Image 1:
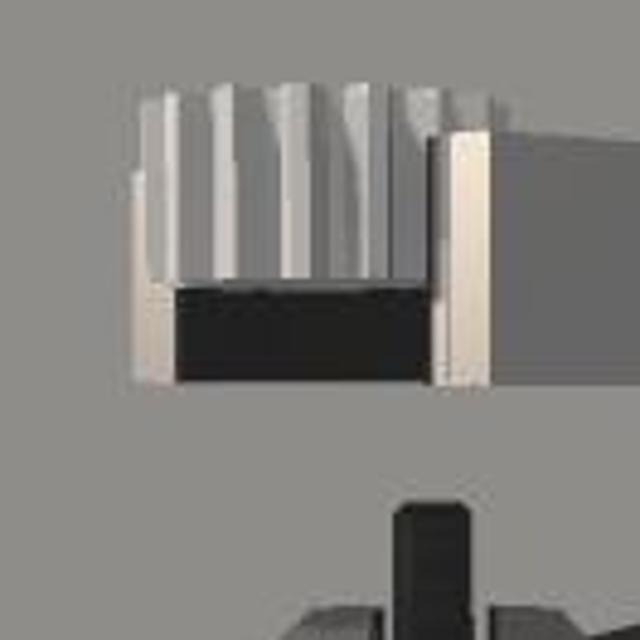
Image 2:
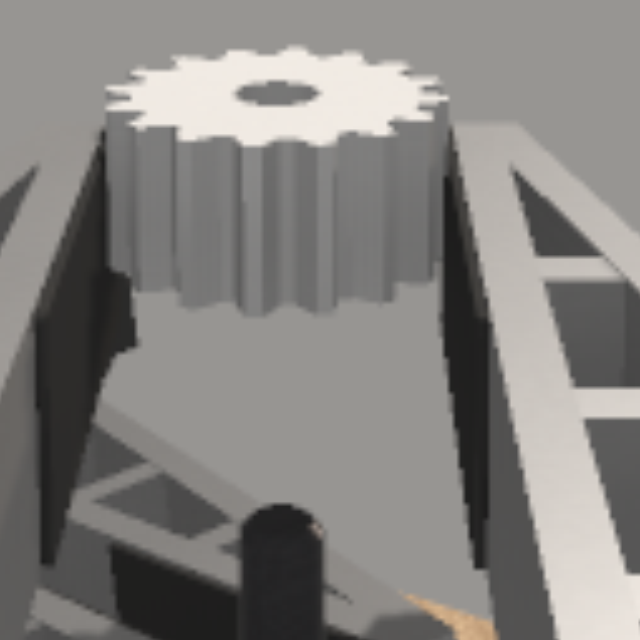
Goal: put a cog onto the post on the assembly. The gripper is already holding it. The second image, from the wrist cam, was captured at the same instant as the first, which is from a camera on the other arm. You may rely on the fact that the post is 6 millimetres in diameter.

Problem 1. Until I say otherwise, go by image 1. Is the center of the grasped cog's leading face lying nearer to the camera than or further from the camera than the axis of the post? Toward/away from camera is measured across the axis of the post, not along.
nearer

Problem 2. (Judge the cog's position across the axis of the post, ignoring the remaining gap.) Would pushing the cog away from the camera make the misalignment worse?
No

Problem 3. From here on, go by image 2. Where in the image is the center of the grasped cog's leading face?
(277, 250)

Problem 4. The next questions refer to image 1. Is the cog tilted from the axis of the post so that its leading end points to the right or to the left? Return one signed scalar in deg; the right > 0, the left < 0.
0.2

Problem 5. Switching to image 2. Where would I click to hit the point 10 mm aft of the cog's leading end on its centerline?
(276, 119)

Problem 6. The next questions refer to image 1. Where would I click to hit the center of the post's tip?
(432, 502)

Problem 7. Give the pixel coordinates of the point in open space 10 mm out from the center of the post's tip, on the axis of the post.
(432, 365)

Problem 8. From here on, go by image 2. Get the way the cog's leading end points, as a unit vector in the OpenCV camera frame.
[0.01, 0.99, 0.17]

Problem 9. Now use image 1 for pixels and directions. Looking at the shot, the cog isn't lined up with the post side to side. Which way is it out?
Left

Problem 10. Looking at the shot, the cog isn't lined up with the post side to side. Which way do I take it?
Right

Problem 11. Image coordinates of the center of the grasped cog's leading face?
(327, 284)

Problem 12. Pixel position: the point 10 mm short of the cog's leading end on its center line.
(326, 138)

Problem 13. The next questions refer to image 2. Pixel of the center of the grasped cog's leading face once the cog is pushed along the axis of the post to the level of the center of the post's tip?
(279, 446)

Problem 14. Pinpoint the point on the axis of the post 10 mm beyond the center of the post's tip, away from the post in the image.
(279, 385)

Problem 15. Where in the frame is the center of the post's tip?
(280, 520)

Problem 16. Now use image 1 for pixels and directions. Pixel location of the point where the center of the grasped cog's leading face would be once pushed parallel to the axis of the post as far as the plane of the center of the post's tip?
(328, 512)
